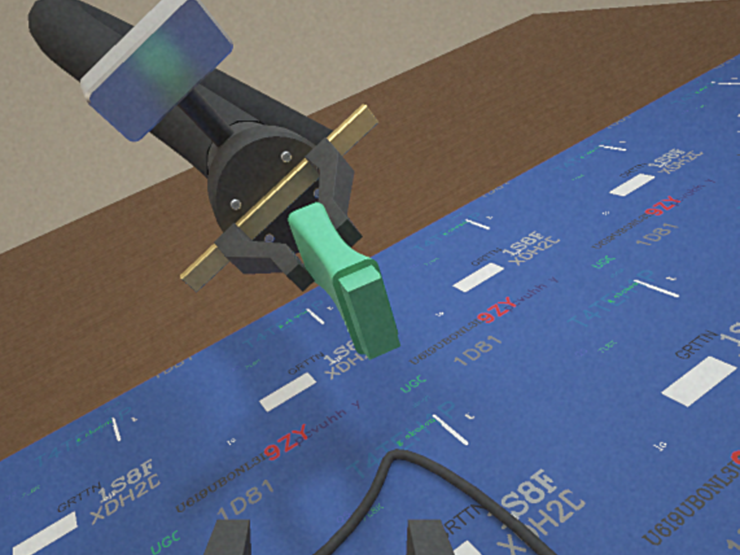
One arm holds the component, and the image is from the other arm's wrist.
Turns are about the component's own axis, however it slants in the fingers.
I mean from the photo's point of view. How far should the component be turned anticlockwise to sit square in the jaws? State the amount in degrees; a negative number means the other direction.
21.7
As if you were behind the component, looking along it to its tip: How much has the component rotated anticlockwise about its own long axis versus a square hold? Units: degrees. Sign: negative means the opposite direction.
21.7
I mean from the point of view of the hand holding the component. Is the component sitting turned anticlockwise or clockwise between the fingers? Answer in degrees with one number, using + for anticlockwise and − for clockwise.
21.7
